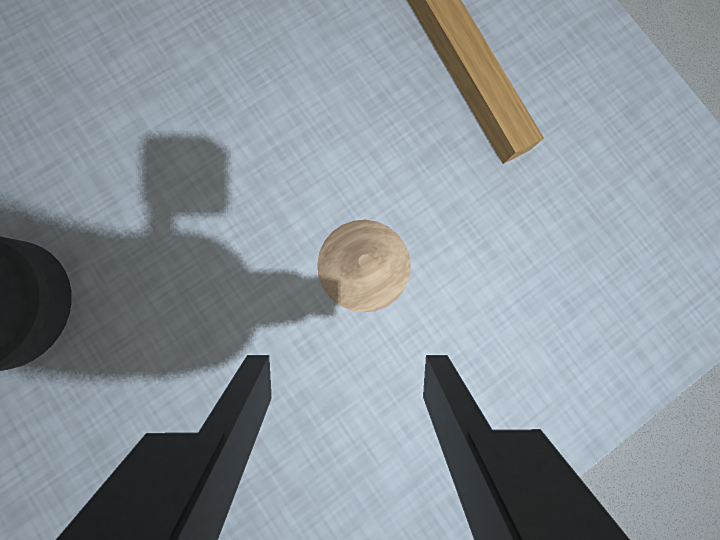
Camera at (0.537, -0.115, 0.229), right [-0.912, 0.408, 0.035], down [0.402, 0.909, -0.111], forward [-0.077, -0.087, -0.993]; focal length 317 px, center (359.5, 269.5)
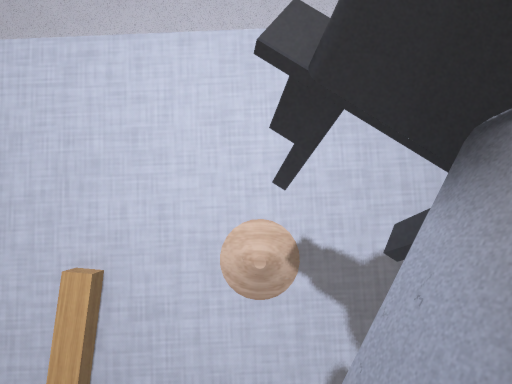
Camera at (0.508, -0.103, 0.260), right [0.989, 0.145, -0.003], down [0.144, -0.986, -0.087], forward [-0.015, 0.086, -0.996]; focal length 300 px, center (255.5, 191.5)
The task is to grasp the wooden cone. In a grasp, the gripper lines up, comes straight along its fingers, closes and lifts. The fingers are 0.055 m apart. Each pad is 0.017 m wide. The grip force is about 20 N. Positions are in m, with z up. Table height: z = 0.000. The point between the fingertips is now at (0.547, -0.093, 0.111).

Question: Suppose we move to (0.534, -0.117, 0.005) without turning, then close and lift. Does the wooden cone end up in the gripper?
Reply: No.

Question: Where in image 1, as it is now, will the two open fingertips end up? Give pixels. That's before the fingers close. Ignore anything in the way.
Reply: (312, 300) and (390, 301)

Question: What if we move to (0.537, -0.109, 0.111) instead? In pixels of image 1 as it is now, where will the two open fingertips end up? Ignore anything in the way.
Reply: (282, 320) and (430, 320)

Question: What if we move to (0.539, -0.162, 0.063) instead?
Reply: (257, 226) and (361, 227)
